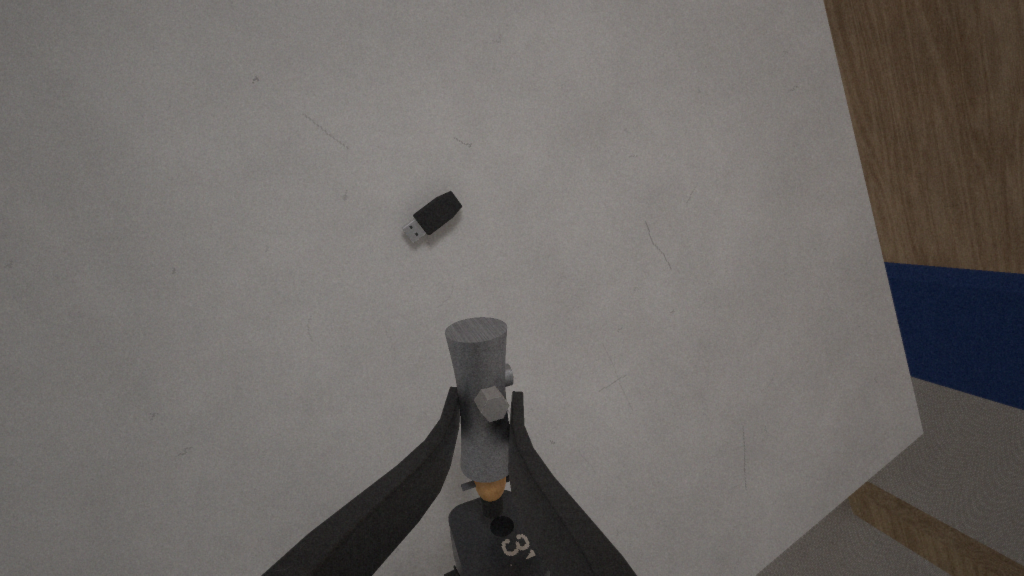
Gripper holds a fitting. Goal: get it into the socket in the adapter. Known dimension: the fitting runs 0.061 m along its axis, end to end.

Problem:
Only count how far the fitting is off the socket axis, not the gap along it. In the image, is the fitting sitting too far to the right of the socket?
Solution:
No
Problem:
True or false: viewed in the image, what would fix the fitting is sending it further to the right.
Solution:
True
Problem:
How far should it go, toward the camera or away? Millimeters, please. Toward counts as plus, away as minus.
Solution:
-0.7 mm
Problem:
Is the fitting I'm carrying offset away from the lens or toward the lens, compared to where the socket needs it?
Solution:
It's offset toward the lens.
